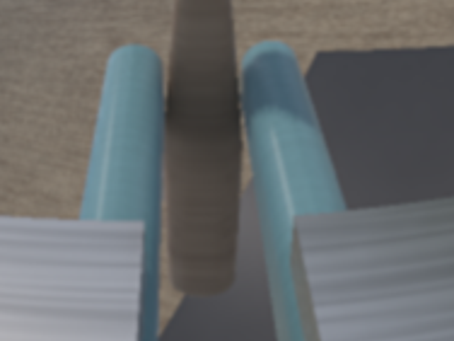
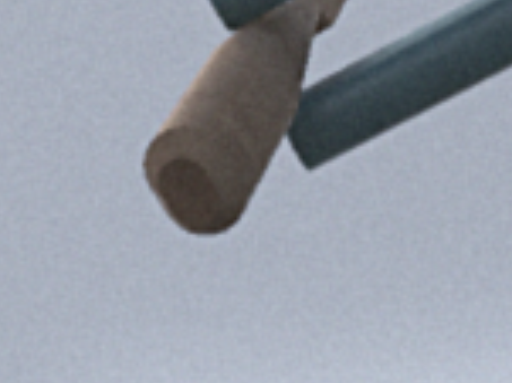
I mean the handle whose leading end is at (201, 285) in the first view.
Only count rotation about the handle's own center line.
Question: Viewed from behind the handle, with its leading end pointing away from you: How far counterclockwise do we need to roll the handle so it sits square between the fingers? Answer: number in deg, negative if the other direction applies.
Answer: 4
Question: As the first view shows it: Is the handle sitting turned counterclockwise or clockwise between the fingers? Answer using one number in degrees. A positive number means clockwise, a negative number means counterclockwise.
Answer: 4
